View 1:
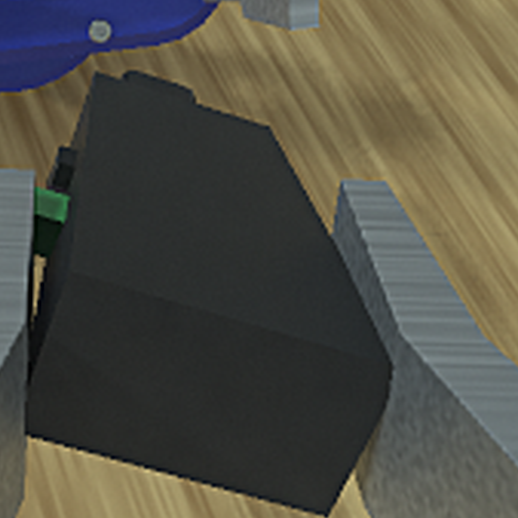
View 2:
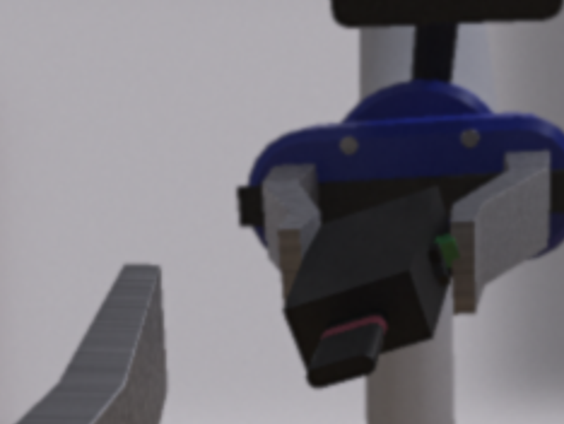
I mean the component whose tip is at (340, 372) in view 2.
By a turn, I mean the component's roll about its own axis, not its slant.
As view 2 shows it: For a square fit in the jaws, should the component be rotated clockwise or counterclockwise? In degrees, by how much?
16° clockwise
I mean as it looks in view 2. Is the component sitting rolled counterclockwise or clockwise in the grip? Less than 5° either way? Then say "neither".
Counterclockwise
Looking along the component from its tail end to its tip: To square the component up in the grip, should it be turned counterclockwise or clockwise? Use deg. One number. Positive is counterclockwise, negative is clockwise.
16
